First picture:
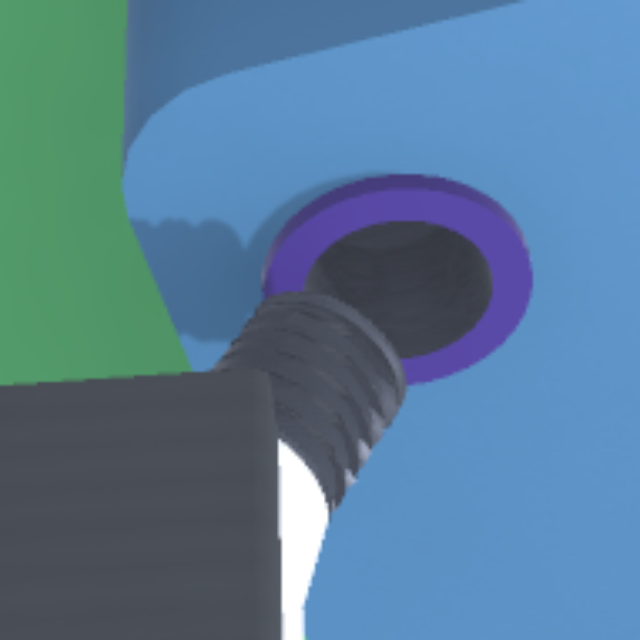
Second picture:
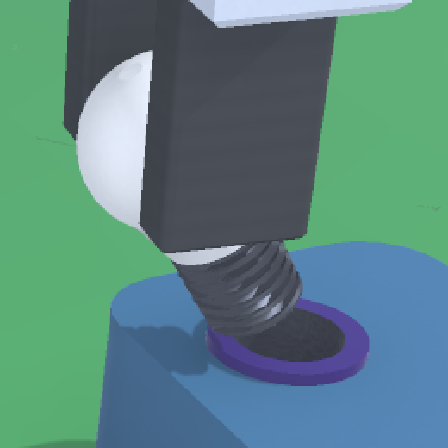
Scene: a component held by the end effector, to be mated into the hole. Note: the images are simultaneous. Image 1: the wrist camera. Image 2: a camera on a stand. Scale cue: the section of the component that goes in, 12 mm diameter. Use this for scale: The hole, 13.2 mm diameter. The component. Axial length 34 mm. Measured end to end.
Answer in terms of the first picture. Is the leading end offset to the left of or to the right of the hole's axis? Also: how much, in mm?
5.0 mm left
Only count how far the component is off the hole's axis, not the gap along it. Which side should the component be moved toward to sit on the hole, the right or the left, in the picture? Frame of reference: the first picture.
right
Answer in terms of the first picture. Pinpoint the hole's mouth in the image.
[397, 292]
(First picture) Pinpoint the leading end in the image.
[331, 354]
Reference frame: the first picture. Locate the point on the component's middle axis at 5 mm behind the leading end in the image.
[296, 404]
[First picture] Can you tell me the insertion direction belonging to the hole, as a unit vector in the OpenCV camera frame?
[-0.03, -0.61, 0.79]
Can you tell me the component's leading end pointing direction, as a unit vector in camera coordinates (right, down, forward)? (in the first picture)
[0.50, -0.57, 0.66]
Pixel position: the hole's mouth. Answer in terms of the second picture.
[287, 333]
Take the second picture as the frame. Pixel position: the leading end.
[255, 302]
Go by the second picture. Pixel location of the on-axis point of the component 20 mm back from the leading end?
[185, 174]
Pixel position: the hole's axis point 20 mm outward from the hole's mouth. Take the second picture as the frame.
[314, 177]
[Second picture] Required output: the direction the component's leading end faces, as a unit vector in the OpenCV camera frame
[0.52, 0.66, 0.54]
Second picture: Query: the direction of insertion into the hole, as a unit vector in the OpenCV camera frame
[0.00, 0.84, 0.55]
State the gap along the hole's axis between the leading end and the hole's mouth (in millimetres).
4.9
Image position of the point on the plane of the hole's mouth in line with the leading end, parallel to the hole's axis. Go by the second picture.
[249, 339]
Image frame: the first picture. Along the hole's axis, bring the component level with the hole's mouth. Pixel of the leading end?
[326, 304]
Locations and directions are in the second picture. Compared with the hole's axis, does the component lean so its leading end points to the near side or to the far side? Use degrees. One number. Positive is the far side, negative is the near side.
16
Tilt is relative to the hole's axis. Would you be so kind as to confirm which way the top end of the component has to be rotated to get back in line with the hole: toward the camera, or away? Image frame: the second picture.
Away
